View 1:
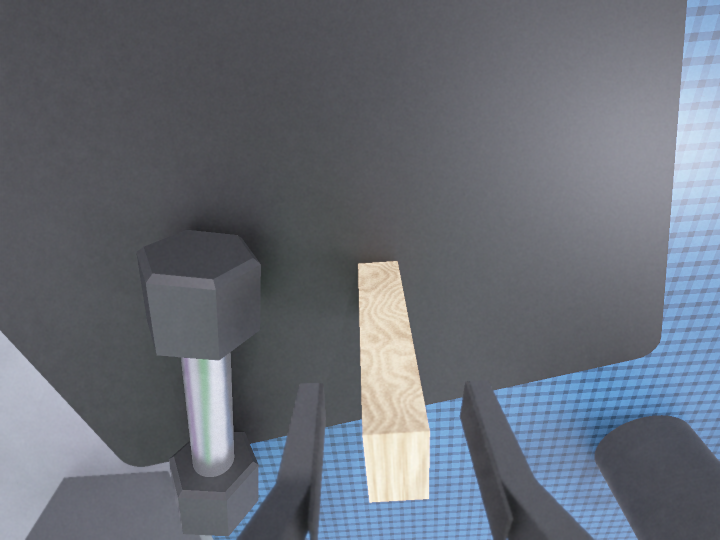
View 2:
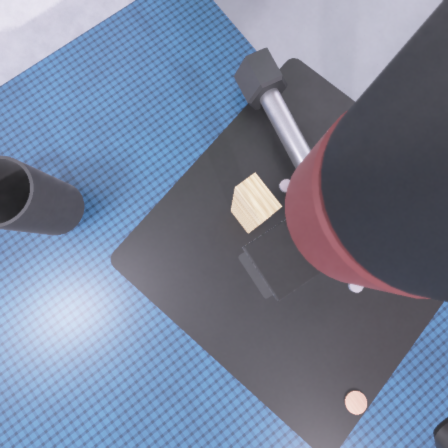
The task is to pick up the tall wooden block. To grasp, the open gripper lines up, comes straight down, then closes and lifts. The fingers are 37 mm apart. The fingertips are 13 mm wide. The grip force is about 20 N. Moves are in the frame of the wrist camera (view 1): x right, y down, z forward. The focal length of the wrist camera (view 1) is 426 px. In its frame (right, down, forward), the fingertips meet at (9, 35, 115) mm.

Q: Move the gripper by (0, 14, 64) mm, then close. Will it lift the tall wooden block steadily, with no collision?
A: Yes.

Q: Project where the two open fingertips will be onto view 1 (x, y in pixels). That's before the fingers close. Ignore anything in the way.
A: (338, 386) and (426, 384)

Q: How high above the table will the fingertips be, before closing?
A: 61 mm
